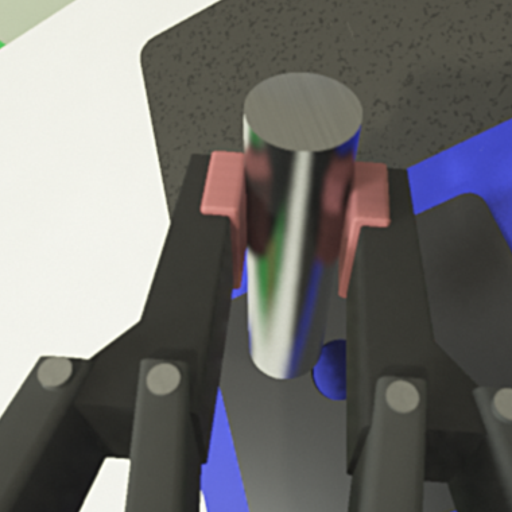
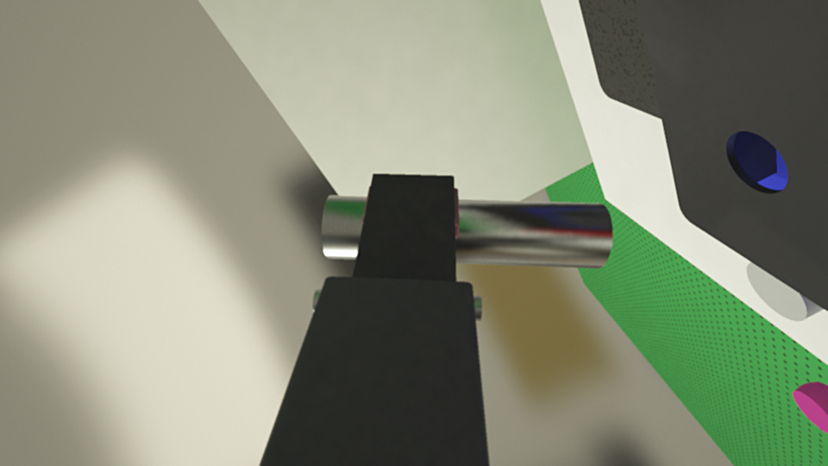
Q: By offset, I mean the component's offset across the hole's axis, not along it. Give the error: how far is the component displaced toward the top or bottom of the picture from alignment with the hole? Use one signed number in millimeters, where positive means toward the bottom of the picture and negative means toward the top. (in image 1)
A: -1.2 mm

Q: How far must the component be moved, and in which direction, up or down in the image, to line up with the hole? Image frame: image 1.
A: 1.2 mm down

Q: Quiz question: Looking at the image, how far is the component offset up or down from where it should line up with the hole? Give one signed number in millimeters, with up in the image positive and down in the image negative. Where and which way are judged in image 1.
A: +1.2 mm

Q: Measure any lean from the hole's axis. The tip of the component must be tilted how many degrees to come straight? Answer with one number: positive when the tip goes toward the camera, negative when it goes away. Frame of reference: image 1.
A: +16.5°

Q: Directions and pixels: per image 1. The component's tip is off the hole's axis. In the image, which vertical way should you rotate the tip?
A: Up

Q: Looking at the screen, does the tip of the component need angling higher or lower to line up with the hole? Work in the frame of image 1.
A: Higher

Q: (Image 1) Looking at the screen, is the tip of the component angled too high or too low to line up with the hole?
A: Too low
